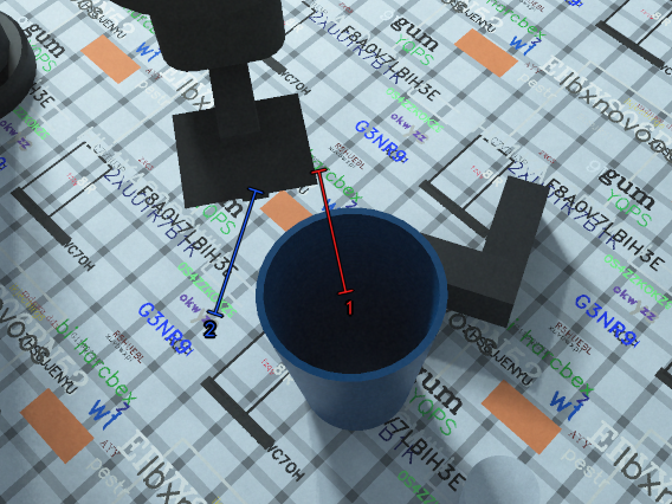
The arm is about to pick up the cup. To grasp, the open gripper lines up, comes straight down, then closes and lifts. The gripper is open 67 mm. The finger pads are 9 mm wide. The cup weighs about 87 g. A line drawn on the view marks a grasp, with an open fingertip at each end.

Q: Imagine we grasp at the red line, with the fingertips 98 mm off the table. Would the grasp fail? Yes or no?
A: No
